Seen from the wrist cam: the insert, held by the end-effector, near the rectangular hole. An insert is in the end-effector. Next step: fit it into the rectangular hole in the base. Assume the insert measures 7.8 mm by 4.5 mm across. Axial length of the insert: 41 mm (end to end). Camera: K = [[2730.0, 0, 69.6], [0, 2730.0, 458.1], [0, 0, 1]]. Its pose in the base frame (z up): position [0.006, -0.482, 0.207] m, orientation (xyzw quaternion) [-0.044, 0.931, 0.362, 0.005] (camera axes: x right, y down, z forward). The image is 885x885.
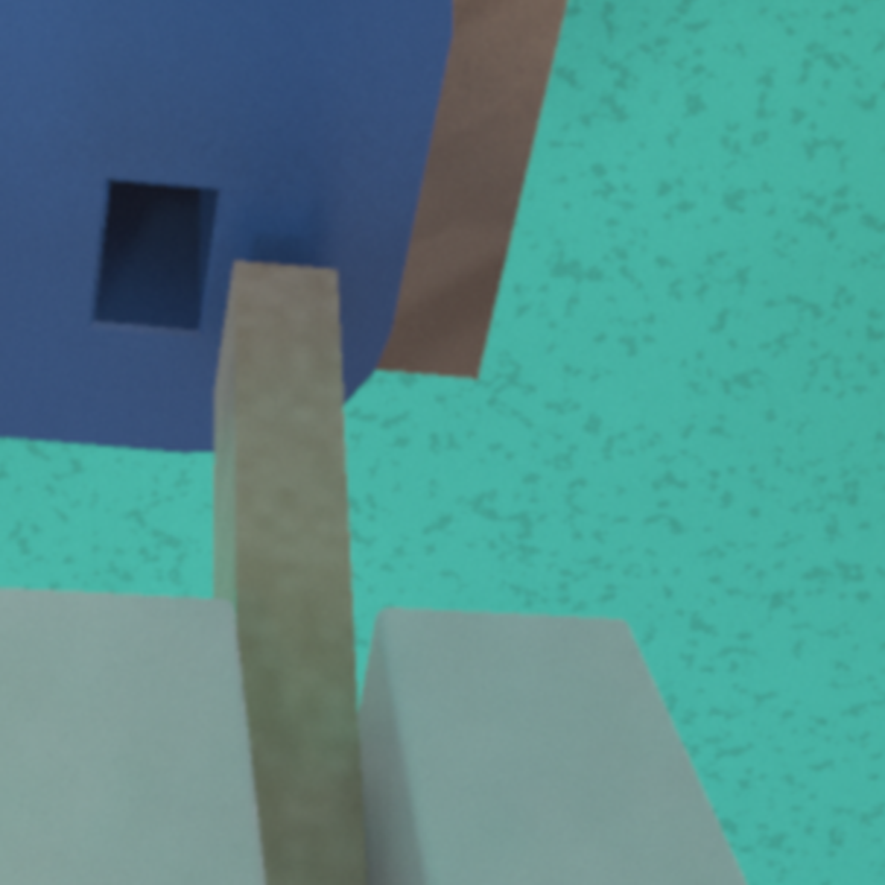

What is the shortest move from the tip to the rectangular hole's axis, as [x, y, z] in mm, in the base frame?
[5.6, -1.9, 0.0]

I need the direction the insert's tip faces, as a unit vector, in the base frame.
[0.00, 0.00, -1.00]

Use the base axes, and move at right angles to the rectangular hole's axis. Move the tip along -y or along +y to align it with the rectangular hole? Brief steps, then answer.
Move right ≈ -5.3 mm, along [-0.99, -0.11, 0.00]
Move farther from the camera ≈ -2.5 mm, along [-0.11, 0.99, 0.00]
y: -5.3 × -0.11 + -2.5 × 0.99 = -1.9 mm
Final answer: -y

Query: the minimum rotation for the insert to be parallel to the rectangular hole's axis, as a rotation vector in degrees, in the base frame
[0, 0, 0]

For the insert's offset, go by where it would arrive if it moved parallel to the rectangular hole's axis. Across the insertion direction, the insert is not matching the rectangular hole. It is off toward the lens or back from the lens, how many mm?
Back from the lens, 2.5 mm.

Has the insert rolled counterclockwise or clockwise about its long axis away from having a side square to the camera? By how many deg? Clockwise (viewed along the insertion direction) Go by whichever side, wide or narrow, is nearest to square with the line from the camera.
8° clockwise

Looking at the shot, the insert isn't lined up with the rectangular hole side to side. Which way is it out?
Right

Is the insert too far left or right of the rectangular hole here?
right
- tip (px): (274, 329)
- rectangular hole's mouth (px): (155, 259)
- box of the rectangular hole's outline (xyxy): [94, 182, 219, 333]
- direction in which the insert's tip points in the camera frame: [0.04, -0.67, 0.74]
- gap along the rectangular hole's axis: 1.8 mm
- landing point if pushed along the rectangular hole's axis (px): (273, 303)
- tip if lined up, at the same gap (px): (154, 285)
